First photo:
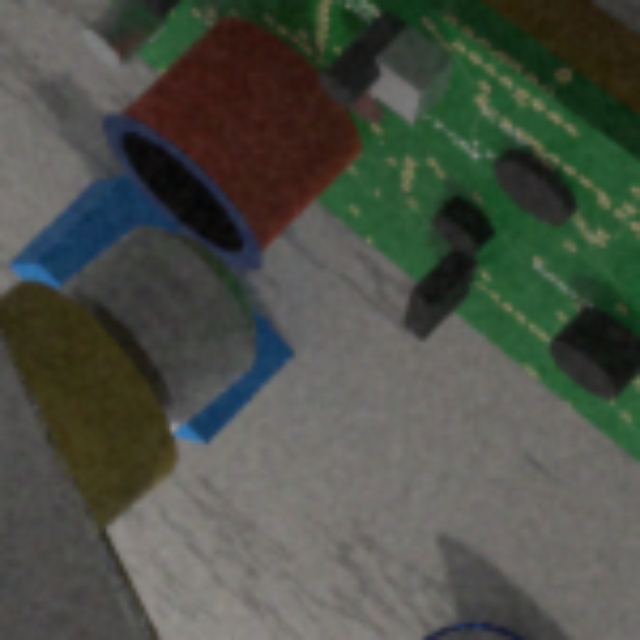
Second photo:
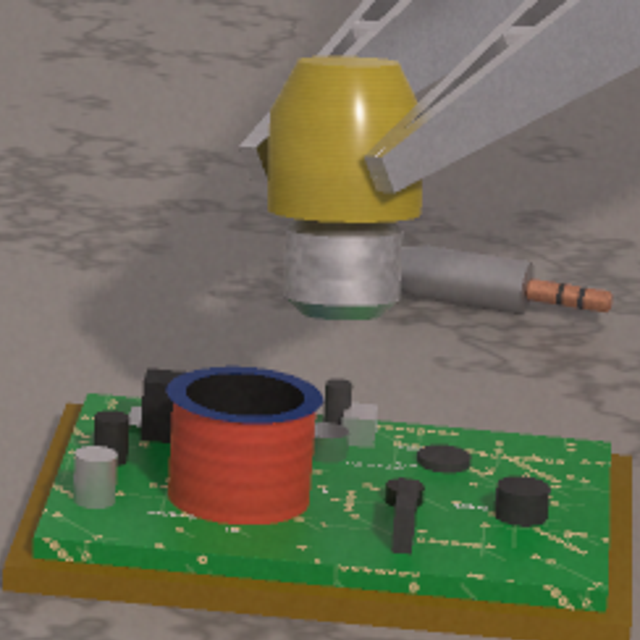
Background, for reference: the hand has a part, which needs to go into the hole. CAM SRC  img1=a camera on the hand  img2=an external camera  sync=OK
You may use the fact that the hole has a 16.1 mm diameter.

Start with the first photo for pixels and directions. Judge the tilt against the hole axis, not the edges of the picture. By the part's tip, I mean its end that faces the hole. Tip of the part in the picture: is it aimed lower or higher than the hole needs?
lower

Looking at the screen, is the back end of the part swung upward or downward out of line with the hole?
upward

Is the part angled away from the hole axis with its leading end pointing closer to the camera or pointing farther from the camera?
farther

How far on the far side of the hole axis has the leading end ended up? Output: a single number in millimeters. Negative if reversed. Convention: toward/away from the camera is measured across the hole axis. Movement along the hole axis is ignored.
-15

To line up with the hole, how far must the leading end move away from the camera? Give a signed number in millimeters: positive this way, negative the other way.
+15
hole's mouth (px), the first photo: (181, 192)
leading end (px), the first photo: (209, 284)
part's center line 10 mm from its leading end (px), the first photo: (126, 350)
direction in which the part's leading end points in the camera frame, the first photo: [0.77, -0.56, 0.30]
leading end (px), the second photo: (341, 313)
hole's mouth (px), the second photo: (245, 394)
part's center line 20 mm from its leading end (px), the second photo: (345, 167)
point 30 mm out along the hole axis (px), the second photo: (259, 181)
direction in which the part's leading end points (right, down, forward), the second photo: [-0.03, 0.96, 0.26]
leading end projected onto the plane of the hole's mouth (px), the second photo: (337, 371)
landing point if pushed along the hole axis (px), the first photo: (273, 219)

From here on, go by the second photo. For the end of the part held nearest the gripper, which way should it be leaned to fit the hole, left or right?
right

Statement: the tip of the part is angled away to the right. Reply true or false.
true
